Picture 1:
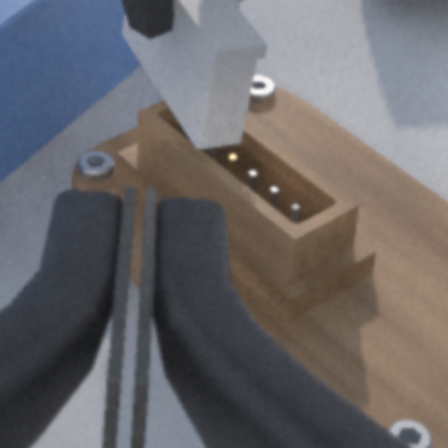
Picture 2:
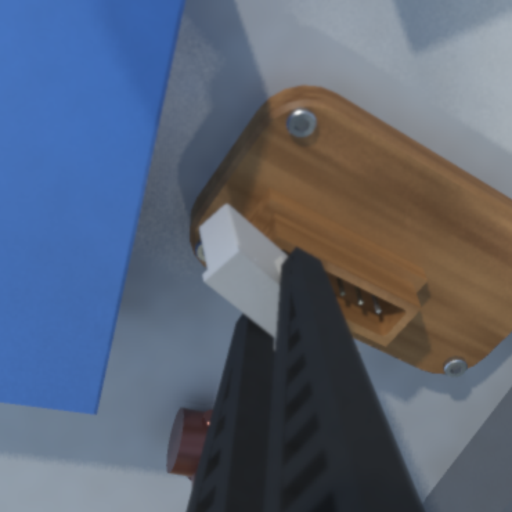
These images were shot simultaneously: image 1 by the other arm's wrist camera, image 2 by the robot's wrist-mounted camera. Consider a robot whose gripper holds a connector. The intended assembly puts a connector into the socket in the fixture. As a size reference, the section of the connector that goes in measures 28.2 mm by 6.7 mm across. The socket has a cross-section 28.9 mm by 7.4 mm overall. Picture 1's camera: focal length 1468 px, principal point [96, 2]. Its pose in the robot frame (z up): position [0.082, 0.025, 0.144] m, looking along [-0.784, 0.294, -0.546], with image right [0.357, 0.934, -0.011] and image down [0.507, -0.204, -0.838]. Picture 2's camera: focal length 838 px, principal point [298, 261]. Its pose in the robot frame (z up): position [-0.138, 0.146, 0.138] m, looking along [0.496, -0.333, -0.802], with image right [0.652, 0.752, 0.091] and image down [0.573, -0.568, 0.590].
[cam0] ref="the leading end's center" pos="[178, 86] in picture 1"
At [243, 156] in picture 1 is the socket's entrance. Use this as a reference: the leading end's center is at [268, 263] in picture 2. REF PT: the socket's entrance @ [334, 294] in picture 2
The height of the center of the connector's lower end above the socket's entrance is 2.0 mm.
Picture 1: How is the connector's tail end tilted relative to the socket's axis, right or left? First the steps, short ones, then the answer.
Leading end at [178, 86]
10 mm back along its center line: [188, 27]
If it were straight, that would be at [179, 27]
The difference has a component of 8.9 px right
At about 7.33 px/mm, that's 8.9 / 7.33 = 1.2 mm
Its tail end leans asin(1.2 / 10) = 7° that way, so its leading end points left
Answer: Right

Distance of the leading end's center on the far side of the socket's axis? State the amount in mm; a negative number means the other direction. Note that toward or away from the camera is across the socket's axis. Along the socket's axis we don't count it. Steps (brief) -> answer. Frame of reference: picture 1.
Picture 1: leading end at [178, 86], socket at [243, 156]
Picture 2: leading end at [268, 263], socket at [334, 294]
Let g be the gap along the axis, d the offset away from picture 1's camera, and s the offset to the right in picture 1
s ≈ -9.3 mm
In picture 1 it looks 9.1 mm out along the axis: 0.78 g + 0.63 d + 0.02 s = 9.1
In picture 2 it looks -7.6 mm out along the axis: 0.63 g - 0.77 d - 0.06 s = -7.6
Solving: g = 2.0 mm, d = 12.2 mm
Answer: 12.2

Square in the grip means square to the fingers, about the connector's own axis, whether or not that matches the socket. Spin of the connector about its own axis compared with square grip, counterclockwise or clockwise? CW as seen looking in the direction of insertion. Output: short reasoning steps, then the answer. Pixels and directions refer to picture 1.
Across its leading end, its midline runs from [156, 89] to [200, 83]
Square in the fingers, that would run from [159, 92] to [196, 80]
So it's rolled about 16° clockwise
Answer: Clockwise

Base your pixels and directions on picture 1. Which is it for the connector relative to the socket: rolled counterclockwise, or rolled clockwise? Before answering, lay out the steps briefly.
Across its leading end, its midline runs from [156, 89] to [200, 83]
Matched to the socket, that would run from [159, 92] to [196, 80]
So it's rolled about 15° clockwise
Answer: Clockwise
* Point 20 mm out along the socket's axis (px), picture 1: [250, 32]
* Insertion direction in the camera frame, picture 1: [0.01, 0.84, 0.55]
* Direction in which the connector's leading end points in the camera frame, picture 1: [-0.11, 0.84, 0.53]
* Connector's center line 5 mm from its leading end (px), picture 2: [273, 279]
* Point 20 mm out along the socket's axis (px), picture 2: [350, 370]
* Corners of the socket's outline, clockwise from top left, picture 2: [280, 247], [408, 311], [384, 337], [257, 276]
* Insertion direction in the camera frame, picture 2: [-0.09, -0.59, 0.80]
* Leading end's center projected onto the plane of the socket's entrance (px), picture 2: [267, 256]
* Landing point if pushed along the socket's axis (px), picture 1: [178, 98]
